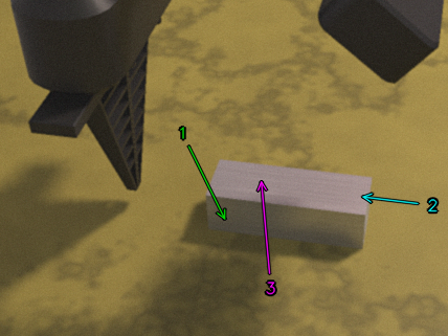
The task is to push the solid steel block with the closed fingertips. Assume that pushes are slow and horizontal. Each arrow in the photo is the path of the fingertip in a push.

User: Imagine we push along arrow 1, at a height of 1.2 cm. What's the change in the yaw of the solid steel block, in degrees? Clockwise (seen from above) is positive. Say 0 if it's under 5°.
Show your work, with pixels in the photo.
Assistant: The push goes from (188, 146) to (224, 218).
In the photo, it goes mostly down.
The center of mass is at (289, 203).
The push's line passes left of the center of mass.
Pushing down, left of the center of mass, turns it counterclockwise.
Answer: -20
